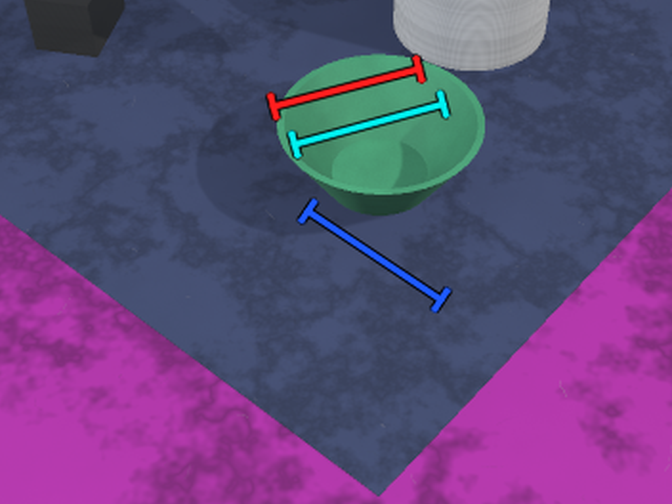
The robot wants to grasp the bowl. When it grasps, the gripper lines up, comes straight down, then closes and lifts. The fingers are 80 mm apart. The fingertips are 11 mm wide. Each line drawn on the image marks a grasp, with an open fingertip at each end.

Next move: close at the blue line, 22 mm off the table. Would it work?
No.
